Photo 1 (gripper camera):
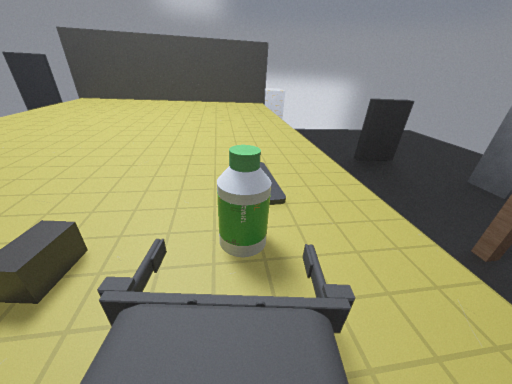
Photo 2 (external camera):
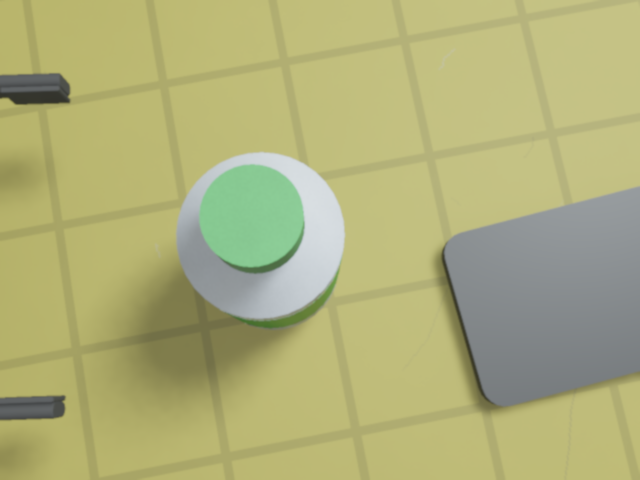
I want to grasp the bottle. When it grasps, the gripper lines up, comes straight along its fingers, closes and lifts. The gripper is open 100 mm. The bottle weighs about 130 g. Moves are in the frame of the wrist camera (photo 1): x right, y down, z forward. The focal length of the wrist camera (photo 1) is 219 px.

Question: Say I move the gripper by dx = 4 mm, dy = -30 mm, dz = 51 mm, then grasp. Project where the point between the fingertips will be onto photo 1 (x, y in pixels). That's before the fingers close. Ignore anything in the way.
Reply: [243, 202]

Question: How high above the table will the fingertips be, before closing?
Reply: 53 mm

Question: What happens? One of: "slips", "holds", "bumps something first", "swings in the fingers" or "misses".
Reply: holds

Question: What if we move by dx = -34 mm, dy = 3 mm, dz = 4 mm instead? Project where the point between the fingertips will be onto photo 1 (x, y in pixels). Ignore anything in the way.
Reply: [189, 250]

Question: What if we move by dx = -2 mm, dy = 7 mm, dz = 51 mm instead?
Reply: [237, 241]
